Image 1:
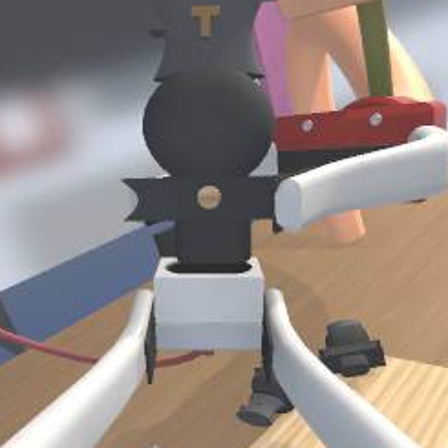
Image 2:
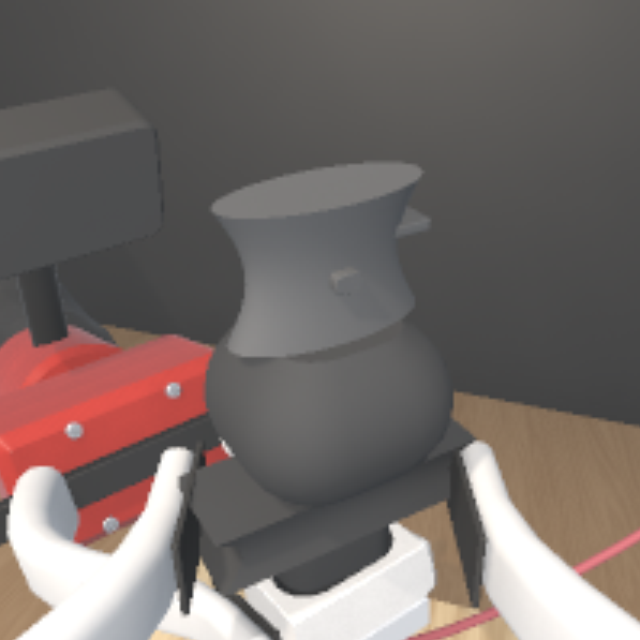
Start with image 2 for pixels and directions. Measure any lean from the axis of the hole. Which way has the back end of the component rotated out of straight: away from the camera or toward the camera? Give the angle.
Toward the camera, 4°
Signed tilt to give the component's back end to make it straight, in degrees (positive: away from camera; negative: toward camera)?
+4°
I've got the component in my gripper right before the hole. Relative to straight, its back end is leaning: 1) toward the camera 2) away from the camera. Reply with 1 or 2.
1
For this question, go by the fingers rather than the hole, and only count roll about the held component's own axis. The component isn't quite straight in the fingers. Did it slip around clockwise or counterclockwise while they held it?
It slipped around counterclockwise, 29 degrees.
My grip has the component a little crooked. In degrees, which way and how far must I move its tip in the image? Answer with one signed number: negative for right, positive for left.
-4°
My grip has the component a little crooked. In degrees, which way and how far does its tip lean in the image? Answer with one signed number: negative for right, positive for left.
4°
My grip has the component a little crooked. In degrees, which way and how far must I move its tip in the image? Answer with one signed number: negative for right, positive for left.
-4°
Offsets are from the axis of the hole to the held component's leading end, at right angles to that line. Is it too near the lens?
Yes
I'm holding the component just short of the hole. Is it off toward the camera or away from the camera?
It's off toward the camera.
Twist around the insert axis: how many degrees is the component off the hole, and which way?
6°, clockwise
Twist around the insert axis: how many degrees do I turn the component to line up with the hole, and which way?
6°, counterclockwise
